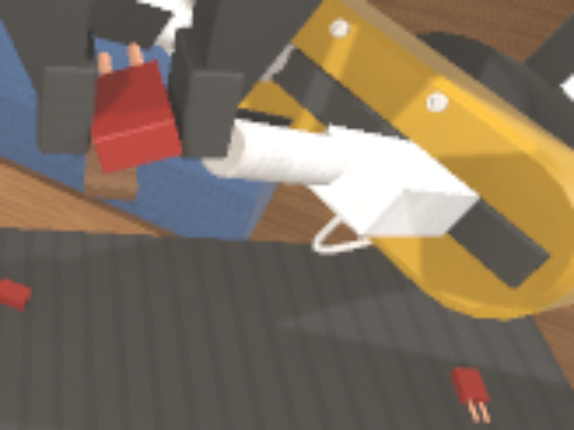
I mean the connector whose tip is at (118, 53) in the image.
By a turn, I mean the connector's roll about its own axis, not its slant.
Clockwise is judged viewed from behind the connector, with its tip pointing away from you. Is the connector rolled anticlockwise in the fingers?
Yes
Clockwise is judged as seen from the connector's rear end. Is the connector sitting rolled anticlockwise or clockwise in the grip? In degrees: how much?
20.0° anticlockwise
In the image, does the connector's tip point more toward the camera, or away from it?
Away
